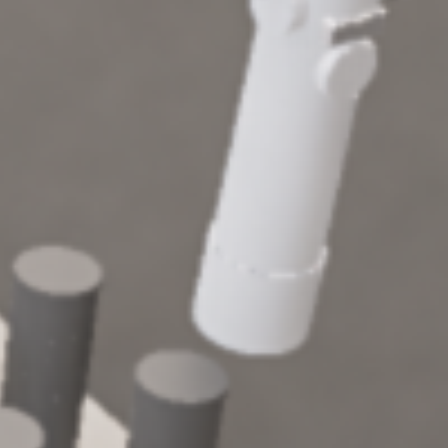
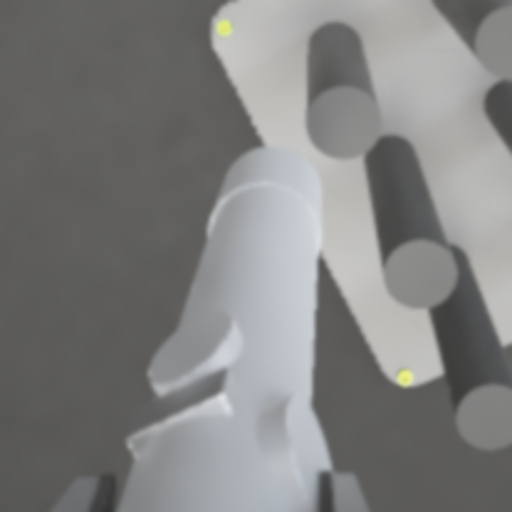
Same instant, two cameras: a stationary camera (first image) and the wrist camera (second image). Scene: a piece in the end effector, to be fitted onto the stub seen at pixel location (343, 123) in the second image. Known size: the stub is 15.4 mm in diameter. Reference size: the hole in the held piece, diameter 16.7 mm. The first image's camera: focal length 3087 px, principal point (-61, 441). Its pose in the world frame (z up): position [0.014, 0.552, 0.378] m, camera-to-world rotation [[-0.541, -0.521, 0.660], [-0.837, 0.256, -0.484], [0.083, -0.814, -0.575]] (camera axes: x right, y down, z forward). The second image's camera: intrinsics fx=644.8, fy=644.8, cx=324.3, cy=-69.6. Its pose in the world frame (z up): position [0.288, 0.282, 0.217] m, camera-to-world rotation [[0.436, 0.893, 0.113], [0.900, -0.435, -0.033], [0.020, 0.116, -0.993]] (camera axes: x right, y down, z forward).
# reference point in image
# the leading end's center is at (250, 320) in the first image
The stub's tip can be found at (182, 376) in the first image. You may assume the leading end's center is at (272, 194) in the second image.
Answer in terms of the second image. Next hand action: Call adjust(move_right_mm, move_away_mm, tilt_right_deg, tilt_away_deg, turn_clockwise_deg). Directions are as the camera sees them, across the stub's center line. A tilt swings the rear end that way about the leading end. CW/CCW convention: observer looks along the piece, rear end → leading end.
adjust(14.3, -14.1, 1, 4, 0)
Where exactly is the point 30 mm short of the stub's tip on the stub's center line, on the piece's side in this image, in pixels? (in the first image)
(205, 223)
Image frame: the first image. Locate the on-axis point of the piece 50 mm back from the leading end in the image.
(305, 73)
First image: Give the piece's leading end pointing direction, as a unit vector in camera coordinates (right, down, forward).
[-0.11, 0.78, 0.62]
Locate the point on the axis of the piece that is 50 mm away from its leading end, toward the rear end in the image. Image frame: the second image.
(237, 381)
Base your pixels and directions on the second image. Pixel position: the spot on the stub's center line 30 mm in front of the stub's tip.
(353, 202)
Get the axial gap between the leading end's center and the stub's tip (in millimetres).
2.0 mm
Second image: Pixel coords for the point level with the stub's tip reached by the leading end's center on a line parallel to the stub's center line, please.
(272, 189)
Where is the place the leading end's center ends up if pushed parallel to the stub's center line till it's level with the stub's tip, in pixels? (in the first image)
(249, 330)
